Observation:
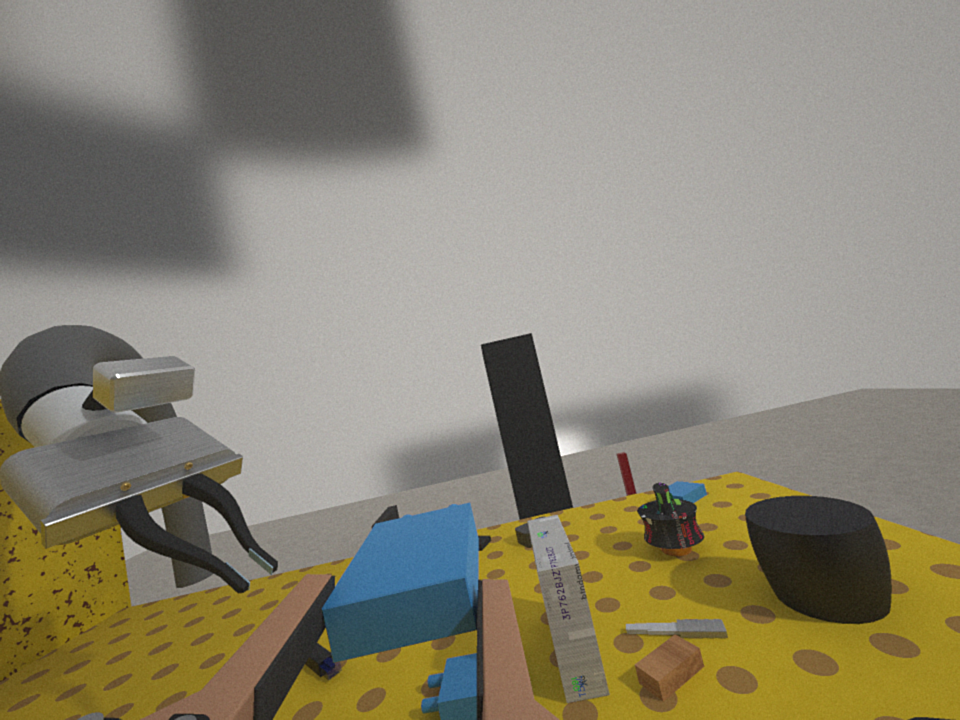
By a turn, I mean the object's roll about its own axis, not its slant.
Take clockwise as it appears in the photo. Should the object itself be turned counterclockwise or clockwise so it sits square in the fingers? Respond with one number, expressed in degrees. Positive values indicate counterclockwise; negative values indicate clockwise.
-14
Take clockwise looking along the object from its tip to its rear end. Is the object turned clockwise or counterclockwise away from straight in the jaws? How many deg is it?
clockwise, 14°
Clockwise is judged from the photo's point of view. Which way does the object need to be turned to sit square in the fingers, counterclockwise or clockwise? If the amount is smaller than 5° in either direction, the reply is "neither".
clockwise
